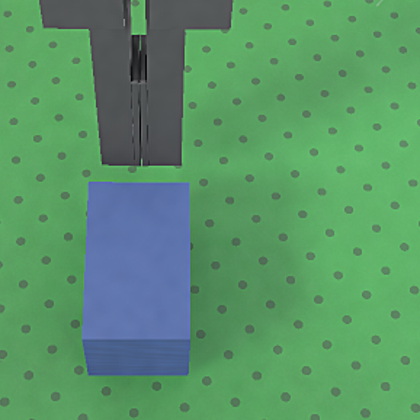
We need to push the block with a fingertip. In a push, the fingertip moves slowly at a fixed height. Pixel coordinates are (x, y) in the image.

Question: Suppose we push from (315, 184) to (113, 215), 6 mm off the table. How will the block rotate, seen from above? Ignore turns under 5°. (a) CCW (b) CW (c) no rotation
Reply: a
